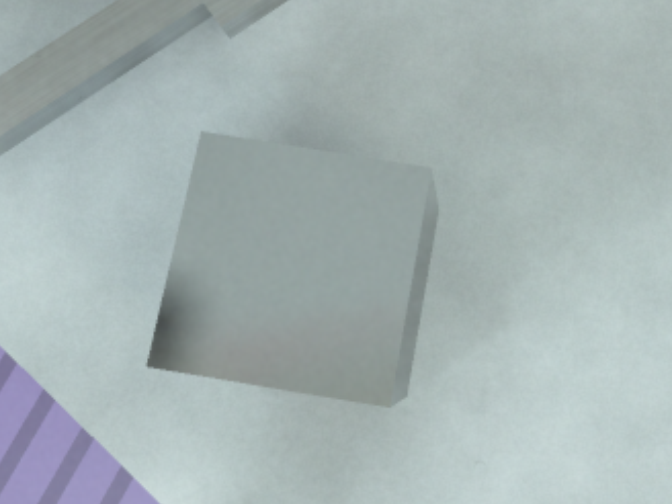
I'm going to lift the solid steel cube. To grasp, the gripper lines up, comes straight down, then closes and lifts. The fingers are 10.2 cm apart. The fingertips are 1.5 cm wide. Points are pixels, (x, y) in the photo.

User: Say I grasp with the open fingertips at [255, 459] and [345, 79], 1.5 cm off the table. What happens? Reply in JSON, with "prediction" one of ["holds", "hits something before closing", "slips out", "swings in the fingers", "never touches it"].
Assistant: {"prediction": "holds"}
